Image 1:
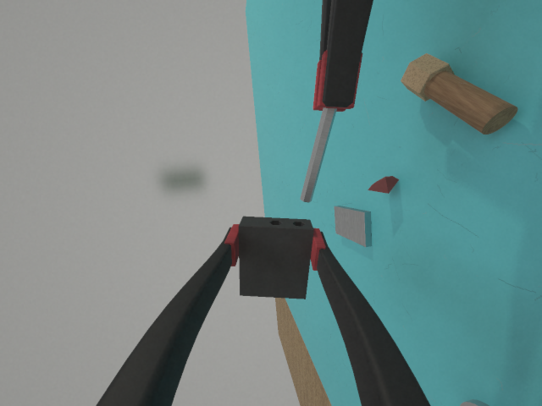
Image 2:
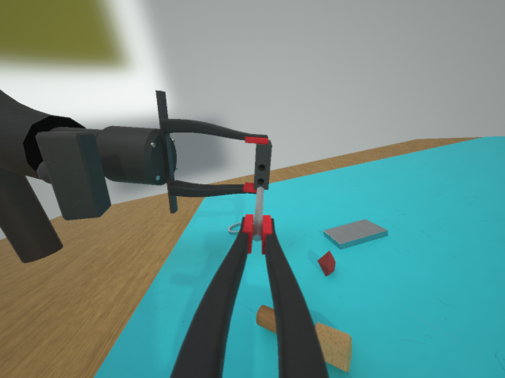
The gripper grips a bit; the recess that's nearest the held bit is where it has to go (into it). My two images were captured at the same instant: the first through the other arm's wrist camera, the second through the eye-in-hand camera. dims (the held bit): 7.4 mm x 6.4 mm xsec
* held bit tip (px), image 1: (305, 200)
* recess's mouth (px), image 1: (298, 223)
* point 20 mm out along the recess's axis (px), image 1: (301, 194)
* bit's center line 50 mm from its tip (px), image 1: (328, 114)
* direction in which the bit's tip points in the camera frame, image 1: [-0.19, 0.92, 0.35]
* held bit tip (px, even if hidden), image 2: (260, 189)
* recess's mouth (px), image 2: (260, 181)
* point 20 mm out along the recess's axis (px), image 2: (260, 188)
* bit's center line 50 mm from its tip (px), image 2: (258, 221)
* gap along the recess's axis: 15.8 mm
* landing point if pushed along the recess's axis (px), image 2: (260, 184)
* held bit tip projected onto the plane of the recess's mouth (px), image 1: (303, 223)
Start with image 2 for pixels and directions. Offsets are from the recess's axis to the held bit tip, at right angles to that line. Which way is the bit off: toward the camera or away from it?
Away from the camera, 3.0 mm.
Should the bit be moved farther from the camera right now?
No
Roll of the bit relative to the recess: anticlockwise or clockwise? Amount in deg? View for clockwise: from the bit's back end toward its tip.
Hard to tell from this view: probably between 15° clockwise and 19° anticlockwise. A closer look or another angle would help.
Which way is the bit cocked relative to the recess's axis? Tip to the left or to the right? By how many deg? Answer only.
right, 1°
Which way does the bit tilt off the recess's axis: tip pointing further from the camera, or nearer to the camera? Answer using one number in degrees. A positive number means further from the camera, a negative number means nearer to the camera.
-9
